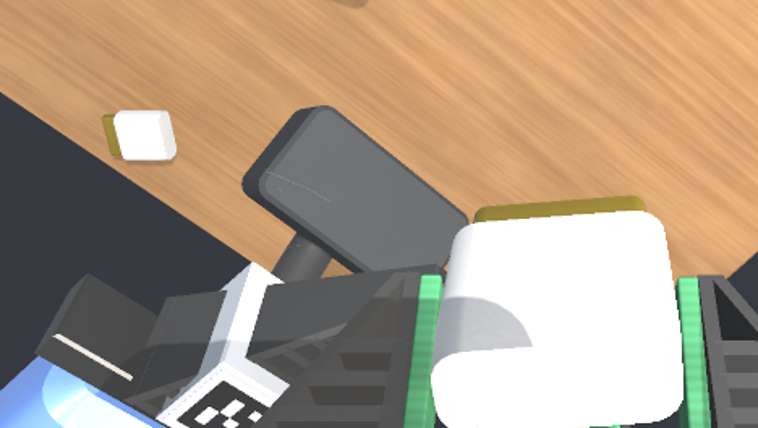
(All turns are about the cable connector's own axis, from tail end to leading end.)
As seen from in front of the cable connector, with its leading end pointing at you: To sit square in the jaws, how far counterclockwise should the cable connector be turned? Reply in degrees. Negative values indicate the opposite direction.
6
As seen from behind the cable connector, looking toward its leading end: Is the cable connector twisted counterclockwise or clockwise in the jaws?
counterclockwise
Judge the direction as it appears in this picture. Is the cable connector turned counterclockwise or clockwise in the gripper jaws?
counterclockwise
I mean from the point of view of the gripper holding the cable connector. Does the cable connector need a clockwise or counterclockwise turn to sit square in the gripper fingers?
clockwise
